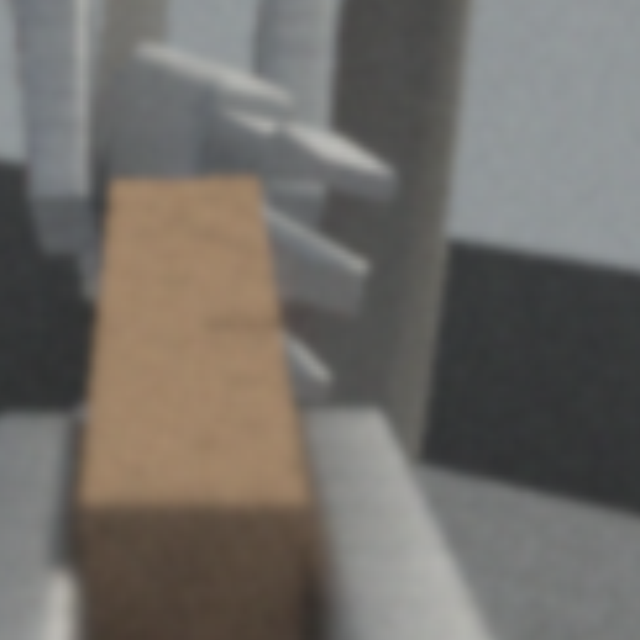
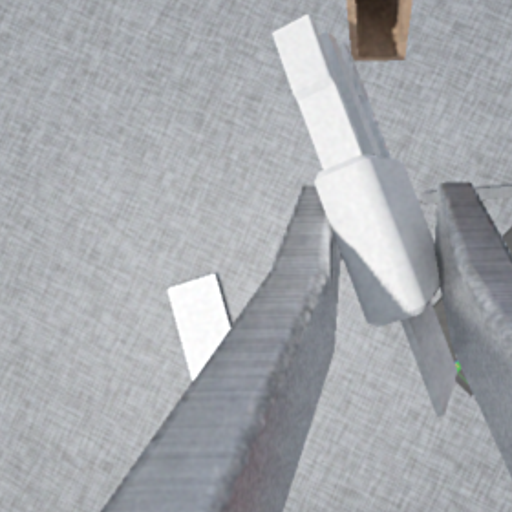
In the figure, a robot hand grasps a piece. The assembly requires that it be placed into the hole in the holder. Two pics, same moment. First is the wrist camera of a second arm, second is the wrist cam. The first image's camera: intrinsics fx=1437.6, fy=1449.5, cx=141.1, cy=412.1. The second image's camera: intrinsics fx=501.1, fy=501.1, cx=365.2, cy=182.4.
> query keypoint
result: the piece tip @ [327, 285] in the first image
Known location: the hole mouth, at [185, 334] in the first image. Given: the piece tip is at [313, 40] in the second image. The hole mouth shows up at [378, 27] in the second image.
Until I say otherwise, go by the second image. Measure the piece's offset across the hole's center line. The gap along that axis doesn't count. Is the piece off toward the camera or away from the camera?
toward the camera

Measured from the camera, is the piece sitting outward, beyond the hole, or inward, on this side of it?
Inward

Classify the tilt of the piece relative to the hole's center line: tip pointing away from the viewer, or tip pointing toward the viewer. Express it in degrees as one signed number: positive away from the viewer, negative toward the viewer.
-7

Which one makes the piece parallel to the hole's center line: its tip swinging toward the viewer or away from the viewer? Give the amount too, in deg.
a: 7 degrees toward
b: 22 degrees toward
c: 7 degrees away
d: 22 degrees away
c

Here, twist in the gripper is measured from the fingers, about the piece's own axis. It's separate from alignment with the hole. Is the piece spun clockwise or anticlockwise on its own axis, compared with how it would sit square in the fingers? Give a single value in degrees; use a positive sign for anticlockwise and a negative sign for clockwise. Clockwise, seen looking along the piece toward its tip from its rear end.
+17

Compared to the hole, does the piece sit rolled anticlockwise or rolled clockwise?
Anticlockwise

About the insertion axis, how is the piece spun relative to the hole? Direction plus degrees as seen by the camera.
CCW 18°

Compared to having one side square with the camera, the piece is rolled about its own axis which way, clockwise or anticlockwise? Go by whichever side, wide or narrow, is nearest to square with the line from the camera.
Anticlockwise
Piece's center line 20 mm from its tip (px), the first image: [232, 225]
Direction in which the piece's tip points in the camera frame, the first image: [0.32, 0.35, -0.88]
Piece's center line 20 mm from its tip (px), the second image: [355, 149]
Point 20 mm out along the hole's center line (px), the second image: [382, 136]
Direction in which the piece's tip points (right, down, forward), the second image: [-0.36, -0.93, 0.09]
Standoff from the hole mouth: 3.4 mm
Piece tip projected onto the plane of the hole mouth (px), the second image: [313, 21]
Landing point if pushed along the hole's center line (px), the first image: [331, 304]

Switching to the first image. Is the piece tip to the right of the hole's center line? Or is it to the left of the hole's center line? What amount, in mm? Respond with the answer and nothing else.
11.4 mm right

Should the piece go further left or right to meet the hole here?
left
